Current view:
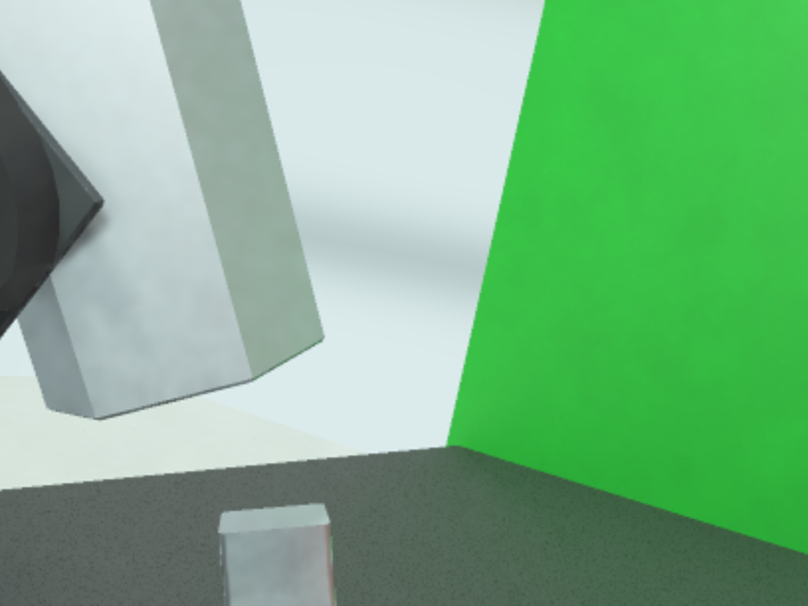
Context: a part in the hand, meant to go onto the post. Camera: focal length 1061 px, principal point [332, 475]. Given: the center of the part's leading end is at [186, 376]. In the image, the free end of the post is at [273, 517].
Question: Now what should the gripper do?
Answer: Tilt the part's back end 10 degrees right and 6 degrees away from the camera, pivoting on its leading end. Move the part 6.2 mm right and 5.0 mm away from the camera. Then slide it straight on.

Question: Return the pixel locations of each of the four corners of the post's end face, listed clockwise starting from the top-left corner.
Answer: [221, 512], [323, 503], [330, 524], [217, 534]

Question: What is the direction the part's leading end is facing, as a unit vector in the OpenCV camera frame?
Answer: [0.24, 0.93, 0.28]

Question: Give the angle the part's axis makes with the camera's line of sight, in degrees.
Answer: 81

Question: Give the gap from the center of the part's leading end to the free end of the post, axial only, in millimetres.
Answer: 13.4

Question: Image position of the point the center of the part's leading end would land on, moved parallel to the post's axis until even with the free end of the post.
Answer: [202, 536]
